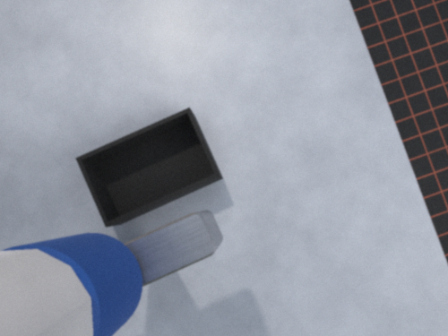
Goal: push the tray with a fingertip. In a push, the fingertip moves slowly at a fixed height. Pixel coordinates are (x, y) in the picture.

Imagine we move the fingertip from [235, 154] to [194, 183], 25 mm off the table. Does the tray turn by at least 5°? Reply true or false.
true
